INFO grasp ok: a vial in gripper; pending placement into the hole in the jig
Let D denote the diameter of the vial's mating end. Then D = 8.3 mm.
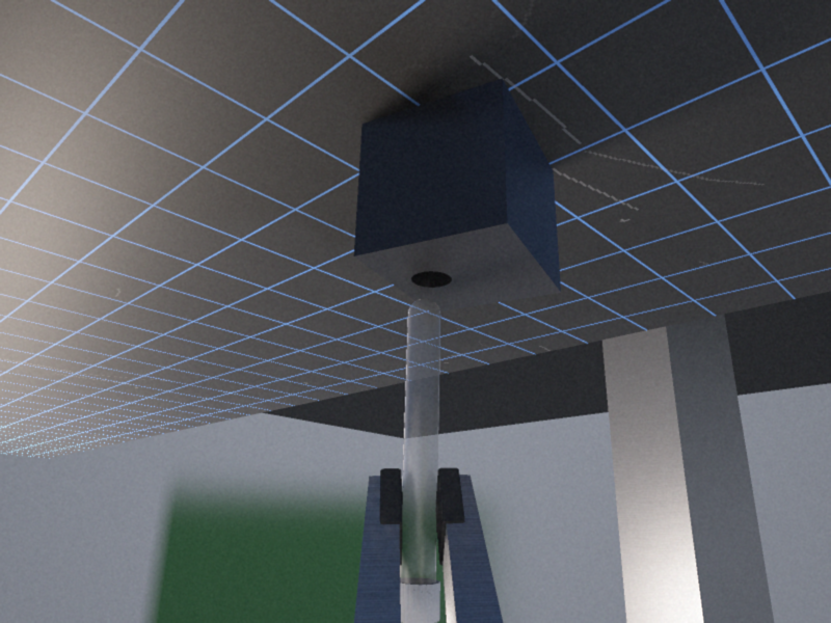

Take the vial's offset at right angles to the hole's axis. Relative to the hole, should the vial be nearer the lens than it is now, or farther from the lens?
Nearer

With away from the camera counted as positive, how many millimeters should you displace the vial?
-8.8 mm

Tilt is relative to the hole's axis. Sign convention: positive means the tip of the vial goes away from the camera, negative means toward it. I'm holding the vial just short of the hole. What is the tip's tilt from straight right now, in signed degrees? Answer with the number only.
-5

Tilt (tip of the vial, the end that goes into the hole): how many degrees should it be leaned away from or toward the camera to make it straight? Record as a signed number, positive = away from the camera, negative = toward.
5°

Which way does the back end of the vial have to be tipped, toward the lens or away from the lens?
Toward the lens

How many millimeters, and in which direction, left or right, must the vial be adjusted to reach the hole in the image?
1.6 mm, right

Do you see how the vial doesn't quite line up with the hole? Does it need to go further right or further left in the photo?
It needs to go further right.
